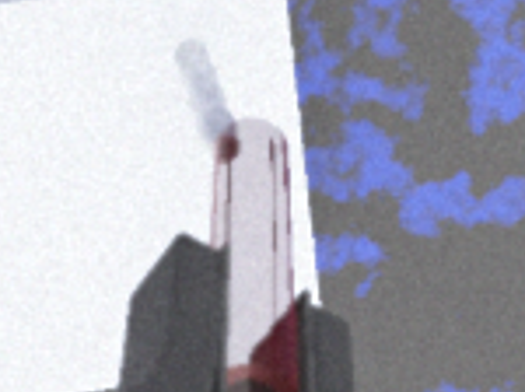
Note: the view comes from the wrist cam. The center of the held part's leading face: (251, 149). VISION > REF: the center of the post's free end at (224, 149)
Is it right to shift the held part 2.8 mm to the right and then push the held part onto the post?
No. That move goes the wrong way. Swing the held part's tail end 10° to the right, pivoting on its leading end. Shift the held part 2.8 mm to the left. Then guide it straight on.
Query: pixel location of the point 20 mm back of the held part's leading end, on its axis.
(250, 248)
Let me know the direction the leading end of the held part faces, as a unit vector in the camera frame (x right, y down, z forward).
[0.04, -0.50, 0.86]
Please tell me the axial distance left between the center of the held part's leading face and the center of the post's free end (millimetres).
1.5
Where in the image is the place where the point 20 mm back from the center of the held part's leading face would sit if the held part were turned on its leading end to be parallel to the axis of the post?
(284, 234)
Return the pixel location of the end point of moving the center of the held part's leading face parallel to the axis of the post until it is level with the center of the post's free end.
(249, 143)
